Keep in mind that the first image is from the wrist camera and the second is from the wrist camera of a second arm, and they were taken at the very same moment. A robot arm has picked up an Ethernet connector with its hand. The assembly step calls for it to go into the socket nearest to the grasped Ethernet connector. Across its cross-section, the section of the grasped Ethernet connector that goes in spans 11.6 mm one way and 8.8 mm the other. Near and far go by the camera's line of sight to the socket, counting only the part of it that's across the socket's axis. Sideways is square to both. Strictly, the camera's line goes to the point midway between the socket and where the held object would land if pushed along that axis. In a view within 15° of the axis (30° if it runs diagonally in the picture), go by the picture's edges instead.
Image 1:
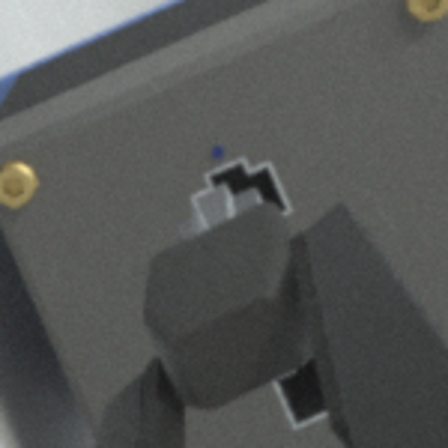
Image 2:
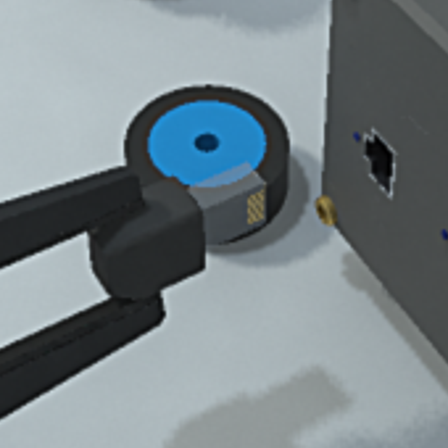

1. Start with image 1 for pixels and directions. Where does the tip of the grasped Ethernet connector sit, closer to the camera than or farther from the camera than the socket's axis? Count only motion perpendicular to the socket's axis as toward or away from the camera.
Closer

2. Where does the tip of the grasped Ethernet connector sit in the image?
(226, 228)

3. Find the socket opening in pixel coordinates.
(241, 204)

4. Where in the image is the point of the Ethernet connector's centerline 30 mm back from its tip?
(236, 330)

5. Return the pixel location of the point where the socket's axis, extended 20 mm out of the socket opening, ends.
(247, 254)

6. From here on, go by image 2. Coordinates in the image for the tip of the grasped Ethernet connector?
(256, 192)

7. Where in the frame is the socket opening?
(381, 163)

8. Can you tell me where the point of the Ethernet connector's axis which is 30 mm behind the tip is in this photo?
(122, 252)

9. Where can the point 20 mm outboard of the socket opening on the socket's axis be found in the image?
(299, 201)

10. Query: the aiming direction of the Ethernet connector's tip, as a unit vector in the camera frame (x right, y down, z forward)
[0.86, -0.29, 0.41]

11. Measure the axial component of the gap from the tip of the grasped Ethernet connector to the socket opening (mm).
26.0 mm

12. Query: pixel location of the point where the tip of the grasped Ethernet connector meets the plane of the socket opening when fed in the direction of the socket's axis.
(363, 144)

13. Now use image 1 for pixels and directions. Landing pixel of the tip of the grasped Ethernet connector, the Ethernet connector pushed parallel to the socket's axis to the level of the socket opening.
(221, 166)

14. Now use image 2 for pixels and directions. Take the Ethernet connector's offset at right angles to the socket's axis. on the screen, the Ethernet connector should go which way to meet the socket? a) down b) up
a

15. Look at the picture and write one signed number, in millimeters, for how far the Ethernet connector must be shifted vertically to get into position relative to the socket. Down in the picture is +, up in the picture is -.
+4.9 mm
